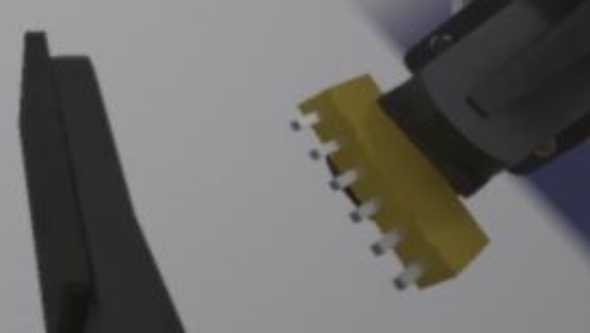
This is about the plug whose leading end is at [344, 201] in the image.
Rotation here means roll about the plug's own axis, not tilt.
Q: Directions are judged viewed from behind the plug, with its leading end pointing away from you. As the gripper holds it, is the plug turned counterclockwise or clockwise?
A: Counterclockwise
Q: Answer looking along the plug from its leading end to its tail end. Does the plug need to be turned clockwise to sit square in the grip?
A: No
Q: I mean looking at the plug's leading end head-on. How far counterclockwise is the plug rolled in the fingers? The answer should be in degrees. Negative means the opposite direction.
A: -8
